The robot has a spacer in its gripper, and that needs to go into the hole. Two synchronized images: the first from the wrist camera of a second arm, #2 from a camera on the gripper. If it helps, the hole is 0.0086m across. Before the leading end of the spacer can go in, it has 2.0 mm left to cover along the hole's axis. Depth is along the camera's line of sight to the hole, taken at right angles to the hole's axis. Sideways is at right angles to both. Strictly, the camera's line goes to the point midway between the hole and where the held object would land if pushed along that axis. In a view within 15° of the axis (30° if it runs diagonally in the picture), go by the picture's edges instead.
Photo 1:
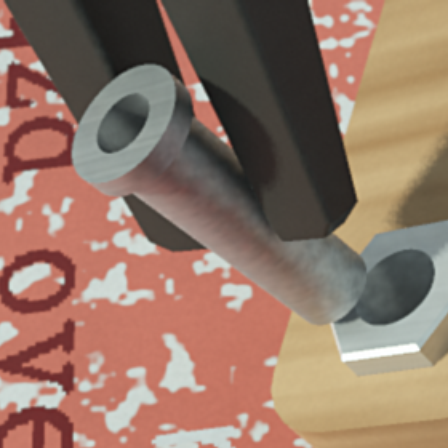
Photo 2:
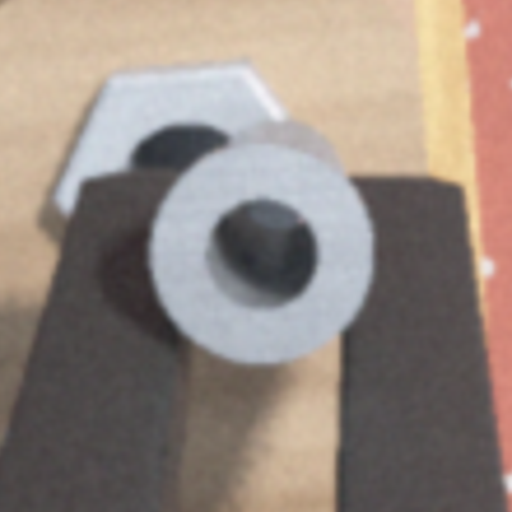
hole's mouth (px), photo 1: (394,287)
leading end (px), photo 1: (331,287)
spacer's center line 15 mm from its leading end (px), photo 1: (225,203)
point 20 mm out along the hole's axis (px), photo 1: (266,146)
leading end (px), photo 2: (279,183)
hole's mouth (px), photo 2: (189,190)
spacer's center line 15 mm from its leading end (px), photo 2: (271,219)
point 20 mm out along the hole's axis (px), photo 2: (157,284)
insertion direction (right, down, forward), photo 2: [0.00, -0.23, 0.97]
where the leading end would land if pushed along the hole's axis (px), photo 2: (281,175)
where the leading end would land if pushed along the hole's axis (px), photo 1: (343,299)
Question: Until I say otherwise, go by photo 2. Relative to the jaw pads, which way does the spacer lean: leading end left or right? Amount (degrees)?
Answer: 1° left
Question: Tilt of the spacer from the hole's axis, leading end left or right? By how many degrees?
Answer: 1° left
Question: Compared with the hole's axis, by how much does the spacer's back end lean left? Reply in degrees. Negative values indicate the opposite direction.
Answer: -1
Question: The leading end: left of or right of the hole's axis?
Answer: right
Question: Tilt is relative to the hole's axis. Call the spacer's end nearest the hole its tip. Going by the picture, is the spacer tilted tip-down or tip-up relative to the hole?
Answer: tip-down
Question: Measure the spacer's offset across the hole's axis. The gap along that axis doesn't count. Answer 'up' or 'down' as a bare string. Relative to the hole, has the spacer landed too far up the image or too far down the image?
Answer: up
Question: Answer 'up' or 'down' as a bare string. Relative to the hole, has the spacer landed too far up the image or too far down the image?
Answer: up
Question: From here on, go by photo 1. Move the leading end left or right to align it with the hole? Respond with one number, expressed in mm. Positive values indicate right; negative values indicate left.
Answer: +4.3
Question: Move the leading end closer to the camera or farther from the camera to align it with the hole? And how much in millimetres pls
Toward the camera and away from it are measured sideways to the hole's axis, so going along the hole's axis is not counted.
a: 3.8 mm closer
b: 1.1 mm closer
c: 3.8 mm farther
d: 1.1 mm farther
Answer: a
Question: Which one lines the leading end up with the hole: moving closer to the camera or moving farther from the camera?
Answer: closer
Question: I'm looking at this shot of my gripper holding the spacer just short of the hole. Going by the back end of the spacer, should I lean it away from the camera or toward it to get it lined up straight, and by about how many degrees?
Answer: Away from the camera, 4°
